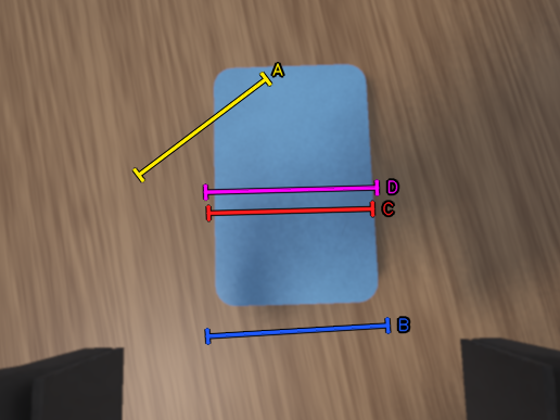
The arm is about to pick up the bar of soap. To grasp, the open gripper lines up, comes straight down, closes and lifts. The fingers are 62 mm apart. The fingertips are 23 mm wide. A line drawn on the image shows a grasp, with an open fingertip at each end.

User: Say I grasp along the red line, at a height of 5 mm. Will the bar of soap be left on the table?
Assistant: No
